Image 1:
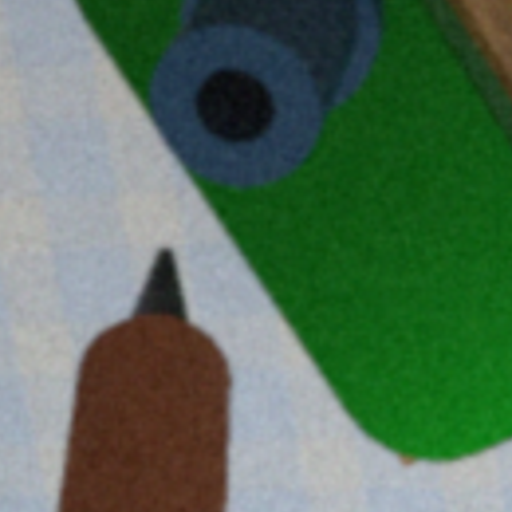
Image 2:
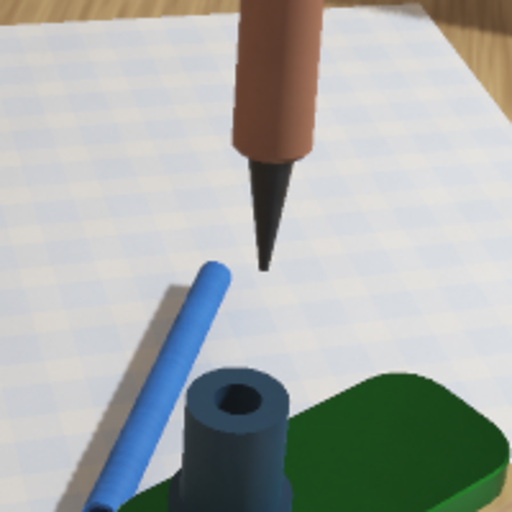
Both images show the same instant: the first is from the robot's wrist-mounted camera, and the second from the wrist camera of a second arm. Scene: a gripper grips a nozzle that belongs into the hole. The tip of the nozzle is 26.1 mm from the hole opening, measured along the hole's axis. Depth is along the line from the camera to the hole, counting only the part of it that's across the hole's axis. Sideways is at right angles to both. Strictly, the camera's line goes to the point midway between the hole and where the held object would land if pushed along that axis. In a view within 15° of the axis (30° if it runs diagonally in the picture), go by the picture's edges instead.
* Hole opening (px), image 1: (234, 106)
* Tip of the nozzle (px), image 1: (165, 254)
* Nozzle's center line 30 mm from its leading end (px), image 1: (148, 451)
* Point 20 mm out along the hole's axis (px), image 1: (184, 198)
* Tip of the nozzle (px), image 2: (263, 269)
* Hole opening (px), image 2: (237, 399)
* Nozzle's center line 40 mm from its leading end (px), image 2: (280, 21)
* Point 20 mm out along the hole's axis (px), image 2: (245, 300)
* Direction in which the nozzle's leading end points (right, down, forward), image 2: [-0.09, 0.93, 0.34]
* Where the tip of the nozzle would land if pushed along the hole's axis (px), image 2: (253, 399)
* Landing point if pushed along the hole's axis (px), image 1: (233, 129)
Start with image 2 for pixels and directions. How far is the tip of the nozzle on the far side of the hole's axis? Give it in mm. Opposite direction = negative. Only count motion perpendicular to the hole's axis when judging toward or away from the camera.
0
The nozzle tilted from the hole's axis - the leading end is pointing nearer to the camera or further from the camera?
Nearer
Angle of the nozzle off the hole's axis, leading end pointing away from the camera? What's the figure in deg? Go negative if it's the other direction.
-12
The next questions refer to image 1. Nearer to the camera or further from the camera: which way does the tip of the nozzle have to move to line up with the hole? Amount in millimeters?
Nearer, 2 mm
